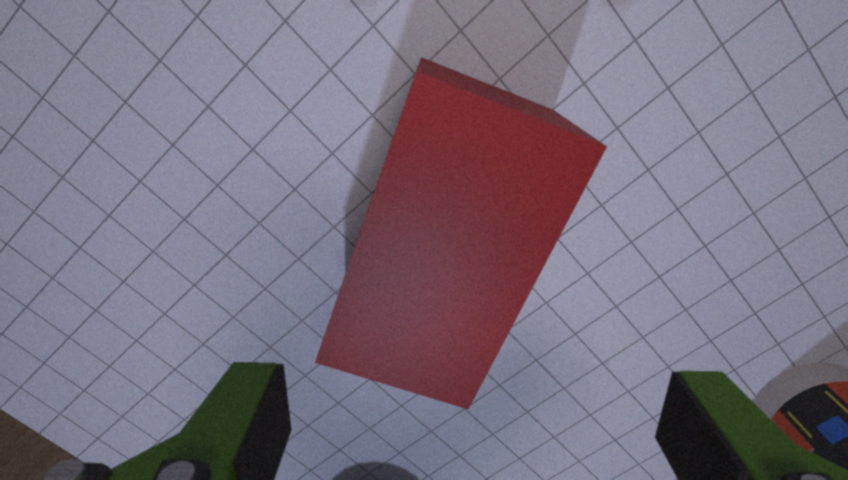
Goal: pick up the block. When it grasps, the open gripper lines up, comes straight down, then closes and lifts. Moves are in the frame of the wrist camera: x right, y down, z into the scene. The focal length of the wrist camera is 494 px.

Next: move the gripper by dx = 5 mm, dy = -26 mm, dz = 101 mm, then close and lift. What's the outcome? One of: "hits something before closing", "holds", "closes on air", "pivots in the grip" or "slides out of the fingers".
hits something before closing

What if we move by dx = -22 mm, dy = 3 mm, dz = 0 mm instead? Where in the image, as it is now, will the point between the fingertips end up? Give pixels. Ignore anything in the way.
[363, 417]

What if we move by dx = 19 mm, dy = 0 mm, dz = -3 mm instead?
[575, 405]

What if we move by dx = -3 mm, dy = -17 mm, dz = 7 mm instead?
[455, 309]
